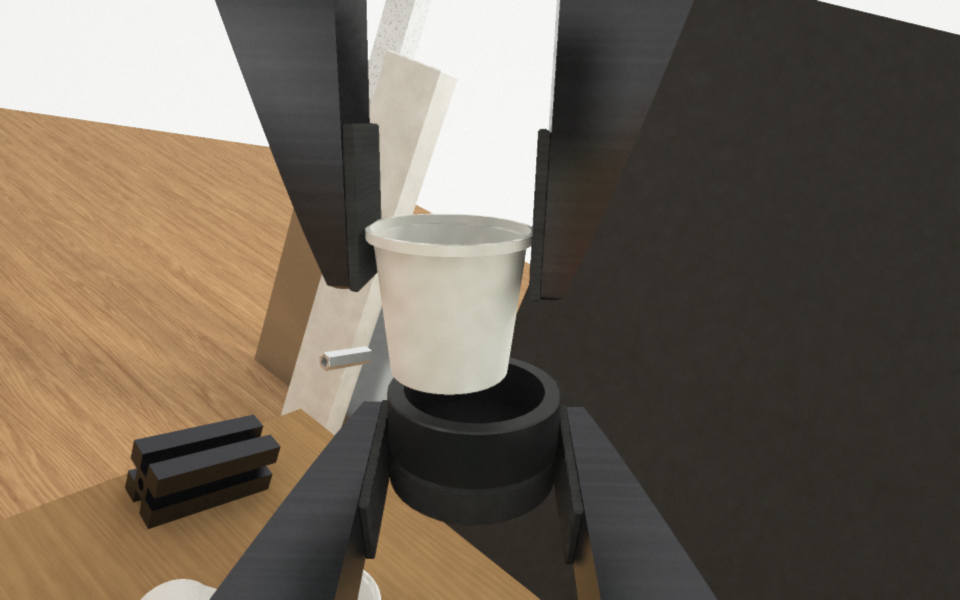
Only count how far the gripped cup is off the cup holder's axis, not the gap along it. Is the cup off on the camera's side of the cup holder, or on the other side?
the camera's side
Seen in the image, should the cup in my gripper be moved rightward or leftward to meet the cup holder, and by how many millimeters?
Rightward, 5.8 mm
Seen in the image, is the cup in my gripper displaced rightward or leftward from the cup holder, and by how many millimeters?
Leftward, 5.8 mm
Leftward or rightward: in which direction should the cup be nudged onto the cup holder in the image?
Rightward
